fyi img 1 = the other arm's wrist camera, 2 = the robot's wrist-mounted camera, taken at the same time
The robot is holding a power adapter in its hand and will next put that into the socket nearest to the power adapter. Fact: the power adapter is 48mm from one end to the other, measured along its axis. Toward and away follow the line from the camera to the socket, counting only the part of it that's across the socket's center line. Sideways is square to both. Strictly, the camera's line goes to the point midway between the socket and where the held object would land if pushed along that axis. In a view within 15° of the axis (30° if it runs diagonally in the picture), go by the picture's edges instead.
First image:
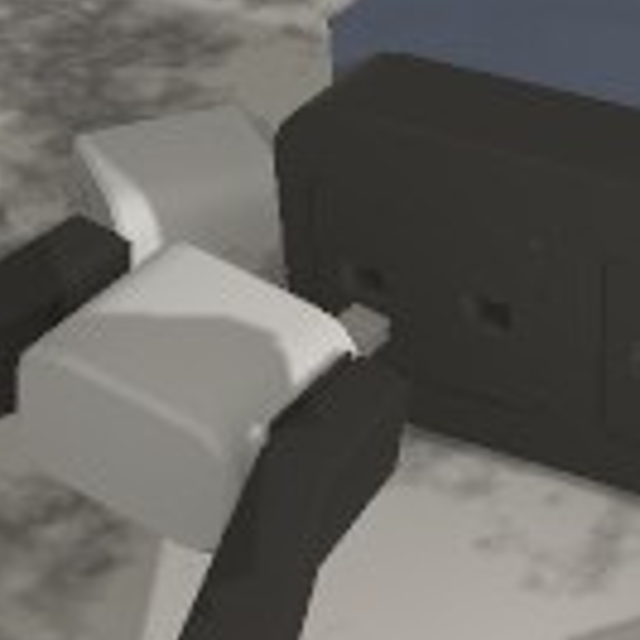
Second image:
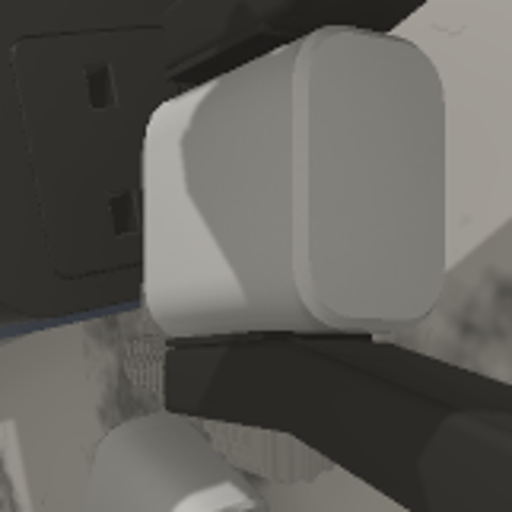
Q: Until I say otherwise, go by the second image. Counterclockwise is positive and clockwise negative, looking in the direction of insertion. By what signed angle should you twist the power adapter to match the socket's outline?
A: +13°
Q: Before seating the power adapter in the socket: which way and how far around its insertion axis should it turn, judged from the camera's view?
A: counterclockwise 13°
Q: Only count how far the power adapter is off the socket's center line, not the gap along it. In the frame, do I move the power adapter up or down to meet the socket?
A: up
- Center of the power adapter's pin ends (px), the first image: (311, 289)
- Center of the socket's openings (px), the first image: (425, 297)
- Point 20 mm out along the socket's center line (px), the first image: (356, 362)
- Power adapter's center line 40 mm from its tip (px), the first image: (154, 425)
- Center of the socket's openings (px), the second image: (113, 149)
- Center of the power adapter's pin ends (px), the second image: (150, 237)
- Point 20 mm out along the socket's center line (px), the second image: (183, 119)
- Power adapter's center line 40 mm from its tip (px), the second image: (330, 190)
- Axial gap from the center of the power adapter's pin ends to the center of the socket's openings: 6.9 mm
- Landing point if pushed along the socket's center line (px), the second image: (127, 243)
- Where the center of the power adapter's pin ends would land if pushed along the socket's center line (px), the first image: (336, 269)
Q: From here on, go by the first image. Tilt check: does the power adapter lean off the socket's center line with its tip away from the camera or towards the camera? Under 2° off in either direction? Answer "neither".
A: neither
